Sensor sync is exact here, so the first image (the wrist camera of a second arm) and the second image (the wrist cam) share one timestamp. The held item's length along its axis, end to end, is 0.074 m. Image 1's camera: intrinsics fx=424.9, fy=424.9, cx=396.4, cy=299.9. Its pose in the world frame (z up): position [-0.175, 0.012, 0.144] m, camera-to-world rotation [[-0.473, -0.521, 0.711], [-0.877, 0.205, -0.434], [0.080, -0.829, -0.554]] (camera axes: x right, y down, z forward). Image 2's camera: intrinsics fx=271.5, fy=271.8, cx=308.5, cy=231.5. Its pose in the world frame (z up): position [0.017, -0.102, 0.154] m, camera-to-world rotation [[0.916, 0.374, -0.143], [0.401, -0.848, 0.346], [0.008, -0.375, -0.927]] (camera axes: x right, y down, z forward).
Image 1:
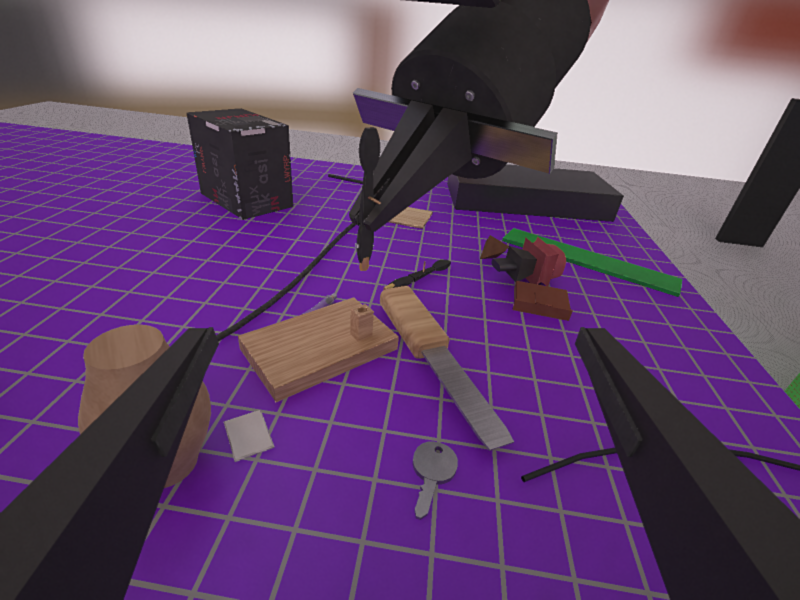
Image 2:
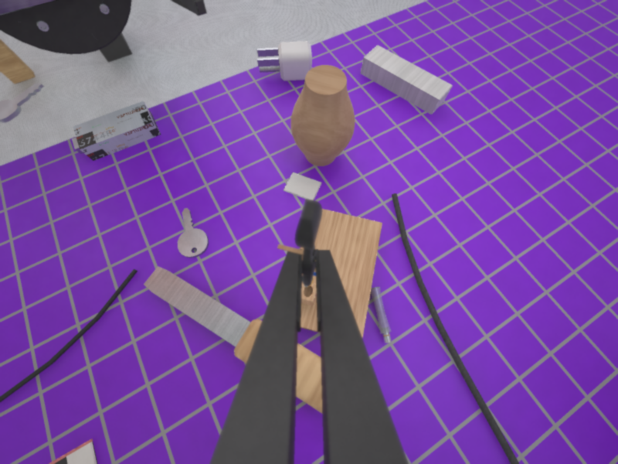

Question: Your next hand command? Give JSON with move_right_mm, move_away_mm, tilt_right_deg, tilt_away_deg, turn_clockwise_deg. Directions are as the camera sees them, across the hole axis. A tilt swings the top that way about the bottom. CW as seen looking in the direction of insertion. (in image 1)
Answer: {"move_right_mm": 0.1, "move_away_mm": -0.1, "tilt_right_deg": 0, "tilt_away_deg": 0, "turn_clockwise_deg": 0}
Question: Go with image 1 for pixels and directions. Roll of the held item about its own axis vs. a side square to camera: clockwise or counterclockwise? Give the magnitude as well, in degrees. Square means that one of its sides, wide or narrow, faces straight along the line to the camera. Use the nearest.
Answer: Unclear from this view: probably between 29.0° counterclockwise and 71.0° counterclockwise. I'd look again from closer, or from another side.
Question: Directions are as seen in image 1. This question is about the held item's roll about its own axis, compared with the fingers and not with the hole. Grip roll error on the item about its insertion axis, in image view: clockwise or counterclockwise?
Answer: clockwise
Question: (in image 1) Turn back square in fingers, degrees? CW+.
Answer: -14.5°
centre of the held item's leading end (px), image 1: x=363, y=269
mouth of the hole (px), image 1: x=362, y=309
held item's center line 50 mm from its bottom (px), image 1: x=368, y=179
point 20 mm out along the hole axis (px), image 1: x=363, y=280
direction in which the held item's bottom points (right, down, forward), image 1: [-0.08, 0.82, 0.56]
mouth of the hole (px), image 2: x=308, y=290
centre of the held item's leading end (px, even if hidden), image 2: x=308, y=280
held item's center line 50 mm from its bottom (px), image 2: x=308, y=245
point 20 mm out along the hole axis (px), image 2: x=308, y=283
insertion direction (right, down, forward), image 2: [-0.01, 0.37, 0.93]
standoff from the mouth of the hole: 27 mm
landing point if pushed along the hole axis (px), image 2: x=308, y=290
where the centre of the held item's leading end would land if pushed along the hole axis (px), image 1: x=362, y=309
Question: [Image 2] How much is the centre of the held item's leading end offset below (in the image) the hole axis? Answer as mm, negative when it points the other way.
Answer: 0
